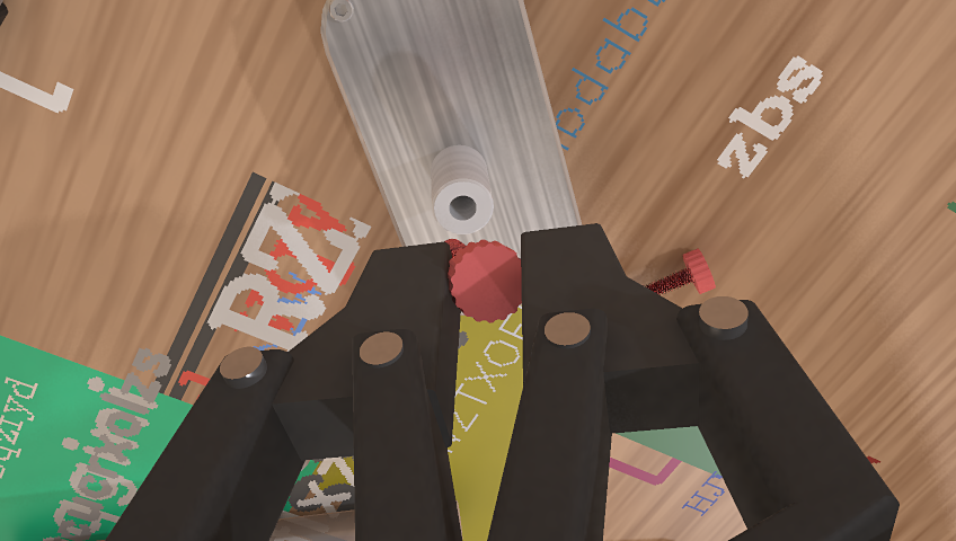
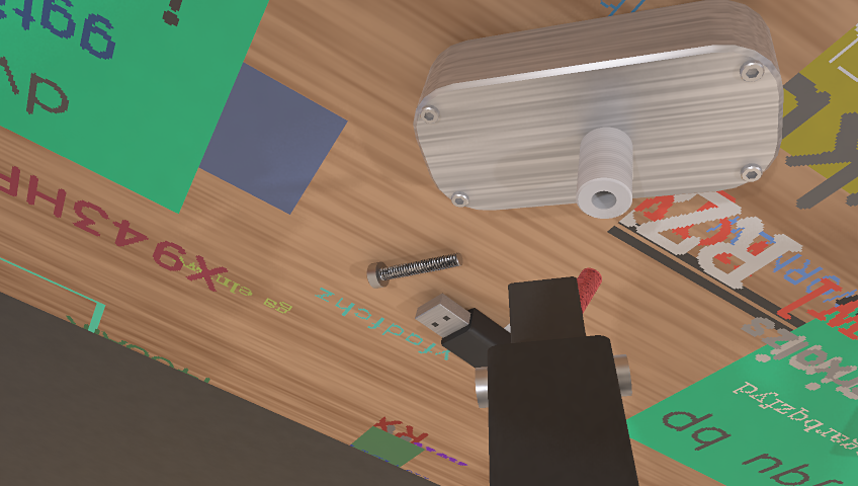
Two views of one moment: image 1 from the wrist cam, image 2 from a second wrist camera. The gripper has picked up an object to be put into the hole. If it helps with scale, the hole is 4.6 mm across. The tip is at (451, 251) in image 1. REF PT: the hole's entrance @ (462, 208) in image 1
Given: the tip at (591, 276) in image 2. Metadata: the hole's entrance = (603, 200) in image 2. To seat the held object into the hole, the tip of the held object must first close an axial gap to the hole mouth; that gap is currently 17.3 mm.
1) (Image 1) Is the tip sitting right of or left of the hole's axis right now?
Left
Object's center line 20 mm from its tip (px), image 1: (481, 276)
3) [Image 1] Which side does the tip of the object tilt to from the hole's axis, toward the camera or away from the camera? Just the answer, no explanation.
Away
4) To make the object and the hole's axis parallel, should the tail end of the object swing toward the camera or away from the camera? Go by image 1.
Away
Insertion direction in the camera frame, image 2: [0.19, -0.71, 0.68]
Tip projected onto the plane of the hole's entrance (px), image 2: (595, 208)
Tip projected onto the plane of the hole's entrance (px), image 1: (448, 201)
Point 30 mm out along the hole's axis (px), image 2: (598, 327)
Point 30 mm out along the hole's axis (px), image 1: (473, 303)
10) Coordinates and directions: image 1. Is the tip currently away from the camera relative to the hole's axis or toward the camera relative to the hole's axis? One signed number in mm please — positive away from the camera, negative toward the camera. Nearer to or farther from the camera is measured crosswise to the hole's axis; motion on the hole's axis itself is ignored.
-1.4
